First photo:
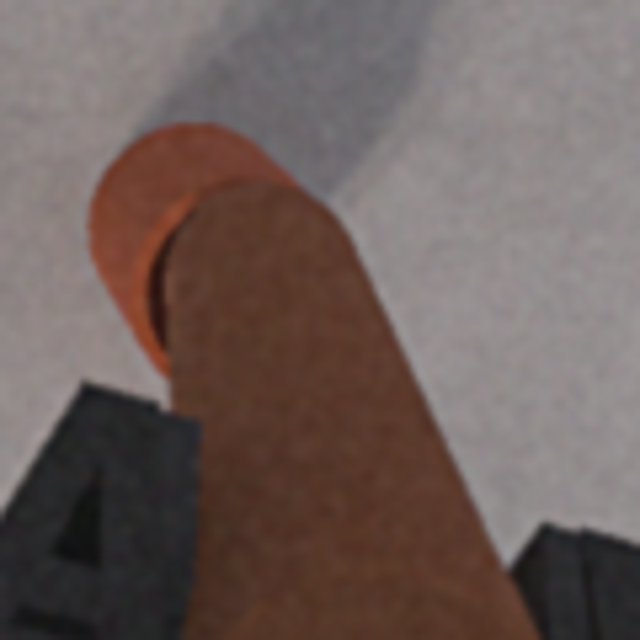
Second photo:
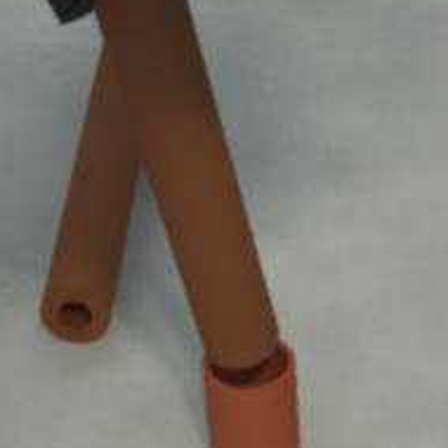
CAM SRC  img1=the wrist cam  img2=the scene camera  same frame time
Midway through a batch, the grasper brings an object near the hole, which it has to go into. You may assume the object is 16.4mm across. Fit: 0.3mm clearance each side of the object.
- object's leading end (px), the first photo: (263, 279)
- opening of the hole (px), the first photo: (243, 292)
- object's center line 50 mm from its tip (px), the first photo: (294, 408)
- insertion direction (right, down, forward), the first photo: [-0.22, -0.10, 0.97]
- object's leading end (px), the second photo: (241, 340)
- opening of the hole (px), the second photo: (248, 362)
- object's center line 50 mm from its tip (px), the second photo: (184, 149)
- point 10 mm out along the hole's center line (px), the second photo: (245, 323)
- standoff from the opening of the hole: 4.1 mm
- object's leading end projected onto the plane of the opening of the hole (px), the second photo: (243, 356)
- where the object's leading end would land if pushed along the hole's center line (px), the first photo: (254, 267)

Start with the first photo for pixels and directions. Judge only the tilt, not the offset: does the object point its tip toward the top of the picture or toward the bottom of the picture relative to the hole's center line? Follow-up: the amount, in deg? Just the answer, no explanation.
down, 4.2°

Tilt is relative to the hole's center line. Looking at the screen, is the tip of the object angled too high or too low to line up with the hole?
Too low

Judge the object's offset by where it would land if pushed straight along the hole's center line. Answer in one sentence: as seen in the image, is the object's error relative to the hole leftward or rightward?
Its error is rightward.

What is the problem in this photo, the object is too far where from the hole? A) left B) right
B

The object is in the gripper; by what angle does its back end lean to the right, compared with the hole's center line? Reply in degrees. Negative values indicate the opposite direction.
-9.1

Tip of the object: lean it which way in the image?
Left

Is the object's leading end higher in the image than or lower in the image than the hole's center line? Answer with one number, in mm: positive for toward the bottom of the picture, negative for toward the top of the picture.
-2.1
